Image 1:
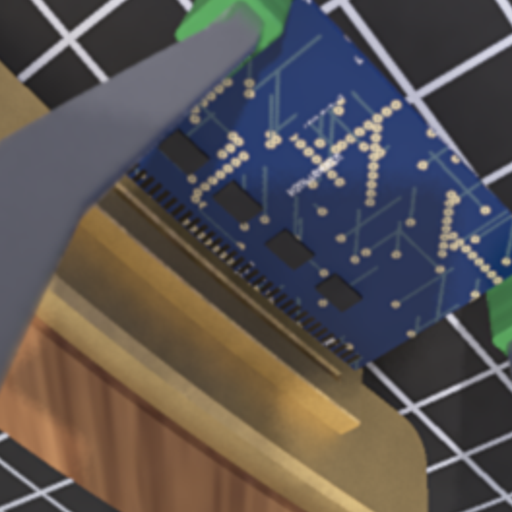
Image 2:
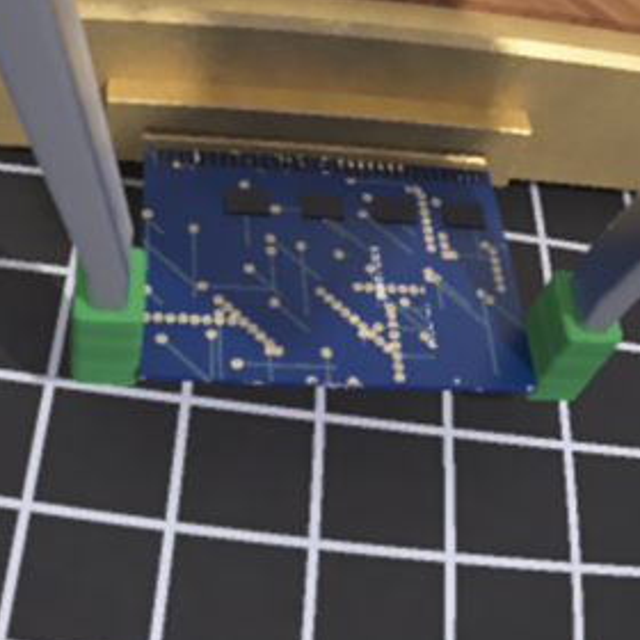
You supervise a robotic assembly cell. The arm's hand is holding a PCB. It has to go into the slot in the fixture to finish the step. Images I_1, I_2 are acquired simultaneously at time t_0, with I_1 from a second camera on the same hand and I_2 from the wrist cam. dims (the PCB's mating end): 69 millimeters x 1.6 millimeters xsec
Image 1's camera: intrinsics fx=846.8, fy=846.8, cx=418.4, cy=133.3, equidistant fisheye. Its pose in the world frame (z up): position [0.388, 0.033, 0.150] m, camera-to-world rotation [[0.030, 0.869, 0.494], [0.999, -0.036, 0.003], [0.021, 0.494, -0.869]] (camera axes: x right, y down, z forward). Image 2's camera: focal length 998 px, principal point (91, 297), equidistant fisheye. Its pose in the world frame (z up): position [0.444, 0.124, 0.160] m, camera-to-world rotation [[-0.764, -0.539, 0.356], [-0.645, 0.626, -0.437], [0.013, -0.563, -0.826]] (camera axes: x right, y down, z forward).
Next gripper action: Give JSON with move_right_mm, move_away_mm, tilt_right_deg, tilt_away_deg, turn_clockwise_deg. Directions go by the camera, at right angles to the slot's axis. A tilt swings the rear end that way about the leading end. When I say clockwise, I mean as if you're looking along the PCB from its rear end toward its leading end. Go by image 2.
{"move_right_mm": 0.2, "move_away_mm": 0.0, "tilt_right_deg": 0, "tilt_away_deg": 0, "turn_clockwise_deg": 0}
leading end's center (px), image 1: (239, 272)
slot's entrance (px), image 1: (224, 282)
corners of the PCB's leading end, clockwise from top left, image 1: (116, 160), (350, 362), (350, 367), (114, 165)
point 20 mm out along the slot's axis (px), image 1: (296, 232)
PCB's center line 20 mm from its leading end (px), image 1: (312, 221)
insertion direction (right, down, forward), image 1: [-0.78, 0.55, 0.30]
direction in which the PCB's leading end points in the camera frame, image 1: [-0.78, 0.56, 0.30]
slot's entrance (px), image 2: (320, 144)
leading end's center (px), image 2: (321, 159)
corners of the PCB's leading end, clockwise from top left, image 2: (151, 147), (482, 169), (479, 174), (151, 152)
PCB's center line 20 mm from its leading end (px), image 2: (332, 242)
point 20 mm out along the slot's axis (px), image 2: (330, 223)
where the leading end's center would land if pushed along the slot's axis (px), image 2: (320, 144)
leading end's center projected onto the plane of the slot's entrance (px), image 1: (225, 282)

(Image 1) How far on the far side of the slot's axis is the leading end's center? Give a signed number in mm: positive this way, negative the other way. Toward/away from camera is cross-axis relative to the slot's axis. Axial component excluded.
0.1

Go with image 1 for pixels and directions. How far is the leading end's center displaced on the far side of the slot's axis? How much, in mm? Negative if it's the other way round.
0.1
